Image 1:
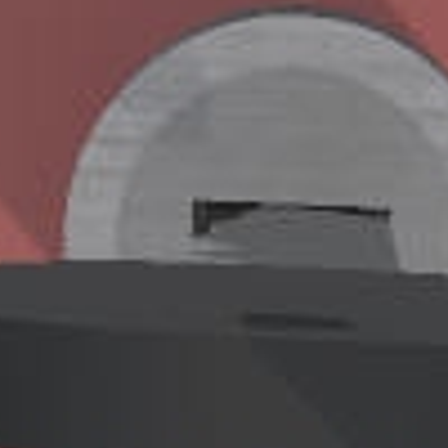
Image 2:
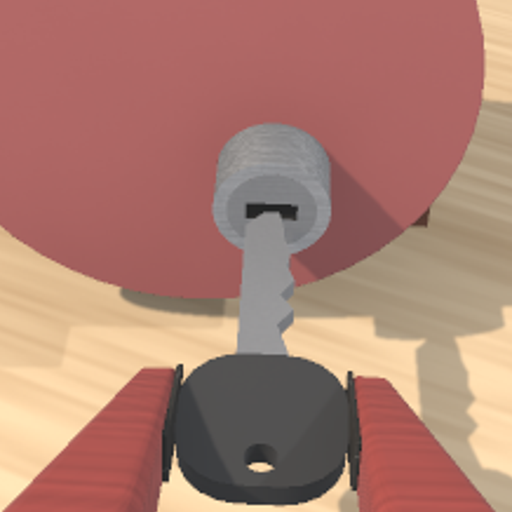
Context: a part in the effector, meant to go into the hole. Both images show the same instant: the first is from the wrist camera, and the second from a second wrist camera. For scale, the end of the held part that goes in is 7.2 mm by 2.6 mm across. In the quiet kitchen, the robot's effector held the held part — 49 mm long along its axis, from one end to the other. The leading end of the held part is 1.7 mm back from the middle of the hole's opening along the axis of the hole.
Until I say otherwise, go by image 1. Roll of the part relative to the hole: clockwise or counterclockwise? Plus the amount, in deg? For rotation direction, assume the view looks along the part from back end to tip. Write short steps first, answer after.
Across its tip, its midline runs from (260, 241) to (317, 243)
Matched to the hole, that would run from (260, 241) to (317, 243)
So it's rolled about 0°
So: 0 degrees
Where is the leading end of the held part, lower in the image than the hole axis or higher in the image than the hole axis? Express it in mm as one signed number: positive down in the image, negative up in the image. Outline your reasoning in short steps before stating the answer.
Tip at (288, 242), hole at (290, 241)
Gap along the axis ≈ 1.7 mm
Pushed straight in, it lands at (289, 238)
Its miss has a component of 2.9 px up in the image
Scale that way ≈ 26.18 px/mm
Offset = 2.9 / 26.18 = 0.1 mm
So: -0.1
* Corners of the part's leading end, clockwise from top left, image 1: (261, 207), (319, 210), (316, 277), (258, 275)
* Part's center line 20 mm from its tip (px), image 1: (286, 295)
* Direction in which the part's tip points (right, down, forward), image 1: [-0.01, -0.08, 1.00]
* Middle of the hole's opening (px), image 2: (271, 211)
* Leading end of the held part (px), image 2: (271, 219)
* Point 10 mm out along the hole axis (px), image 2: (269, 256)
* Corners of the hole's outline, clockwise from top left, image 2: (245, 202), (298, 205), (297, 220), (245, 218)
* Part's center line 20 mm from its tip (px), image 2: (267, 316)
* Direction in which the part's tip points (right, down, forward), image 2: [0.03, -0.73, 0.68]
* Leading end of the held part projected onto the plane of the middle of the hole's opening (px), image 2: (272, 212)
